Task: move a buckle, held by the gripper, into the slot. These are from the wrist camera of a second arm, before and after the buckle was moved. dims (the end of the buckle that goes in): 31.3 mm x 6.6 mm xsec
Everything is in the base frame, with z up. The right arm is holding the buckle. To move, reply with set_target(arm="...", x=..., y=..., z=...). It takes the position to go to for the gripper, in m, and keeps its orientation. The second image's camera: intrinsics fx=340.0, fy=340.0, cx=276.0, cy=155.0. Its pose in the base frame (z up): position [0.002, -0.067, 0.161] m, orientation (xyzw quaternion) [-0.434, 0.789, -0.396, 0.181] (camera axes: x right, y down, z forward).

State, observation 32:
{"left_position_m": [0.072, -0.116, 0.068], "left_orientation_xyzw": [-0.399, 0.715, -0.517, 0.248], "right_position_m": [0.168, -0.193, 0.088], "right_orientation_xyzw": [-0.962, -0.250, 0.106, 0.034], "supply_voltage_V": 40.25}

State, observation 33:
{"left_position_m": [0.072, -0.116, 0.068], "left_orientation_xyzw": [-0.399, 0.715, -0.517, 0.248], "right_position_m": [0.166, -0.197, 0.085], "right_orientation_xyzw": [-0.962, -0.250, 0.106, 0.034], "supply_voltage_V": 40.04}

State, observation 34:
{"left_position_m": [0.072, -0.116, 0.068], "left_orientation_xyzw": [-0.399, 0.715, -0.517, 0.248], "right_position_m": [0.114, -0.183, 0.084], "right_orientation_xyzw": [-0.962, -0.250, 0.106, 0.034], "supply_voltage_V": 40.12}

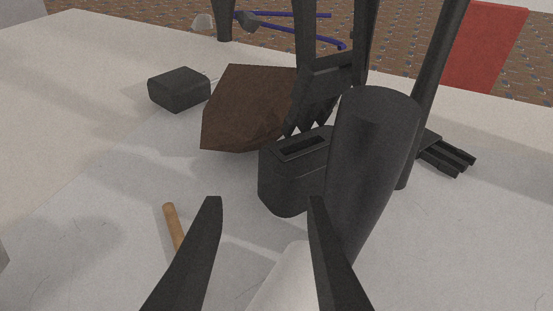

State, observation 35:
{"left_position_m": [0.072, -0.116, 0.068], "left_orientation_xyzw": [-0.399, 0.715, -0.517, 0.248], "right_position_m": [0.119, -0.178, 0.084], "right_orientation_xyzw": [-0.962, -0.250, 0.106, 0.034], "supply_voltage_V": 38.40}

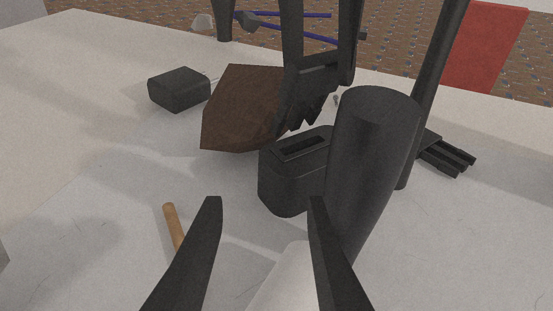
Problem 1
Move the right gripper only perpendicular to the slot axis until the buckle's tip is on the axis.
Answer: set_target(arm="right", x=0.114, y=-0.184, z=0.084)
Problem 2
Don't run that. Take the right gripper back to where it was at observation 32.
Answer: set_target(arm="right", x=0.168, y=-0.193, z=0.088)
